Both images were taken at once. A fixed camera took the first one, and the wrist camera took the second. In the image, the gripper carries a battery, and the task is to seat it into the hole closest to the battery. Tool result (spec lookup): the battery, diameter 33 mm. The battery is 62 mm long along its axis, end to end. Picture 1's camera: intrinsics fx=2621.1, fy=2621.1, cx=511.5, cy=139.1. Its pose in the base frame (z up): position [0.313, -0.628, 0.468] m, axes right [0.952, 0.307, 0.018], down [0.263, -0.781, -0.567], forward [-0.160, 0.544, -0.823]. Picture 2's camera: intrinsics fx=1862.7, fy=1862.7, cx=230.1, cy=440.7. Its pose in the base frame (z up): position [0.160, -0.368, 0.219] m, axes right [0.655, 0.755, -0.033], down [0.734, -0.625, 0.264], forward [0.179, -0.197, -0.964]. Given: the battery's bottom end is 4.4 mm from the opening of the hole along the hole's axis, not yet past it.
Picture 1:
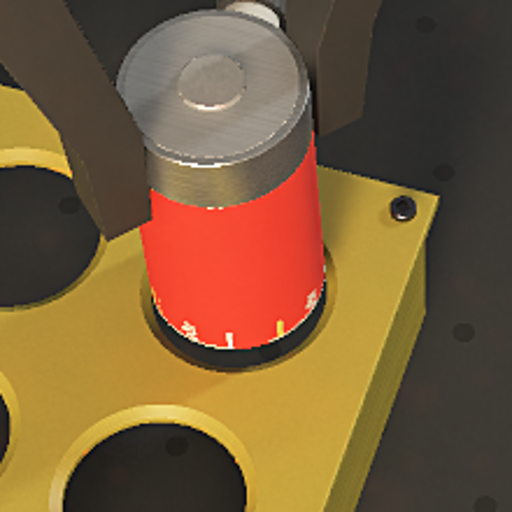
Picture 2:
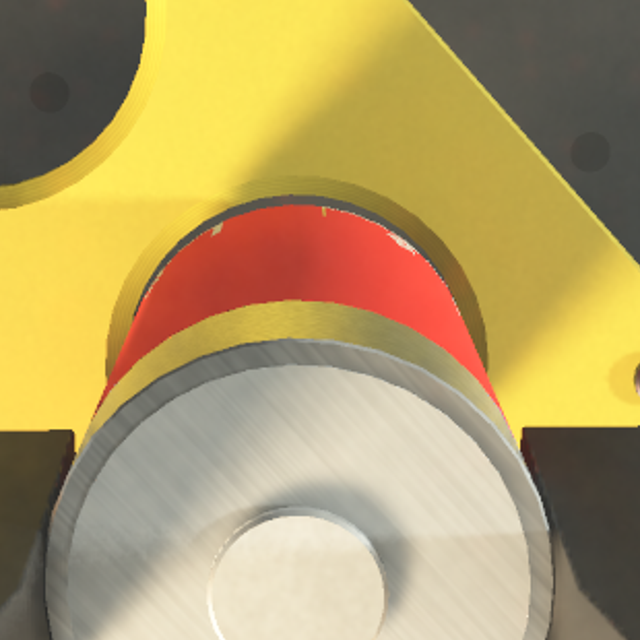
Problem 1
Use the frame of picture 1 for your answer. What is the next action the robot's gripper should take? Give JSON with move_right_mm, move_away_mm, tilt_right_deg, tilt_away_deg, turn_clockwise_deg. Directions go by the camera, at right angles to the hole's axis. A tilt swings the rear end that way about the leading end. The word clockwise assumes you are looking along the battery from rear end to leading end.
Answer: {"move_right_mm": -0.1, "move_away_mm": -0.2, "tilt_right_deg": 0, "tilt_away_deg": 0, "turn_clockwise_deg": 0}
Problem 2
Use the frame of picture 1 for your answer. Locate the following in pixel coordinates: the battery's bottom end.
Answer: (237, 274)
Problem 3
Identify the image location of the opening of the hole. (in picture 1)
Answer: (238, 287)
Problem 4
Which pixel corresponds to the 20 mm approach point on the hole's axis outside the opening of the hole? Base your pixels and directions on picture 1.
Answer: (231, 230)
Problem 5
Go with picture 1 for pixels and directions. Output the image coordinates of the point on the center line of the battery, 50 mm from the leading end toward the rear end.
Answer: (217, 122)
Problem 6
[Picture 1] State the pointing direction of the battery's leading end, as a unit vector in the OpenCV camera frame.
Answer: [-0.01, 0.57, 0.82]
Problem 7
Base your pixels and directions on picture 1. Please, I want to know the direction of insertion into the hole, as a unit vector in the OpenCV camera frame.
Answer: [-0.02, 0.57, 0.82]
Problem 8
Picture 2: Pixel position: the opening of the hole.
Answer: (296, 367)
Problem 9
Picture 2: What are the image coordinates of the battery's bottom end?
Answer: (297, 376)
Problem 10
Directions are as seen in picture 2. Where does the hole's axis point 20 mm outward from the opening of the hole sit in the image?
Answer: (296, 418)
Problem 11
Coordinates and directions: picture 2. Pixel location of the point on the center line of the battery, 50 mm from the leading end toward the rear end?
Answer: (297, 538)
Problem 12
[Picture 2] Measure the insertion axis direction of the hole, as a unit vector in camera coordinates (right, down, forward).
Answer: [0.03, -0.26, 0.96]
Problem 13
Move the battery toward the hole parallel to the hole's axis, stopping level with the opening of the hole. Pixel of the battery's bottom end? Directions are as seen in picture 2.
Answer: (297, 366)
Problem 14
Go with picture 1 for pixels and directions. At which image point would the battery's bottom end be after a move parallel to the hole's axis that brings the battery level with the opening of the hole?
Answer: (239, 286)
